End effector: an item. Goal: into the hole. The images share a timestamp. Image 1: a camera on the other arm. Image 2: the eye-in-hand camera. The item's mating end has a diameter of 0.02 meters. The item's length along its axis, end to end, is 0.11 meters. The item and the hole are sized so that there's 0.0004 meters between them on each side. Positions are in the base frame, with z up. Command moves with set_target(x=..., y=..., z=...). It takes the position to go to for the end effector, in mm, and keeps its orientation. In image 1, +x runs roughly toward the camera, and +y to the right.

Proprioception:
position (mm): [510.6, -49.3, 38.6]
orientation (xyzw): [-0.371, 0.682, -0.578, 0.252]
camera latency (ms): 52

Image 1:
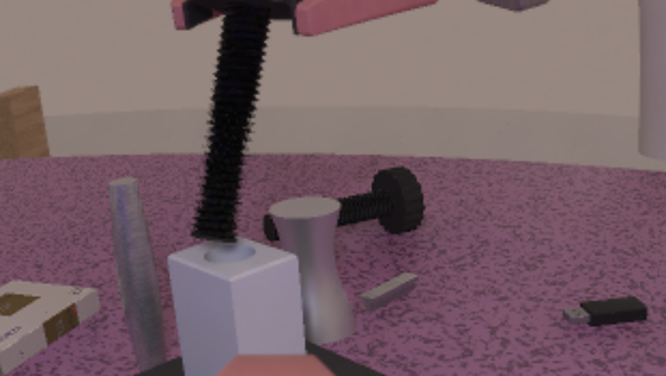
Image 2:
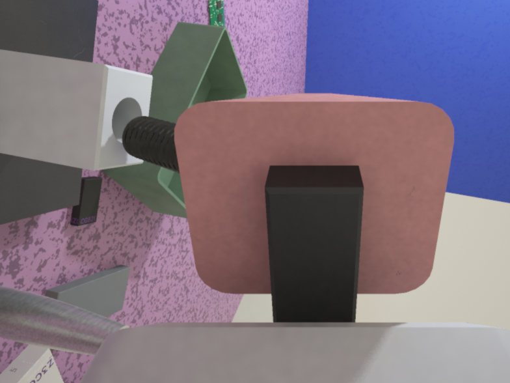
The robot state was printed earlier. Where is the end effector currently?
[510.6, -49.3, 38.6]

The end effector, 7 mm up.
set_target(x=510.6, y=-49.3, z=45.6)
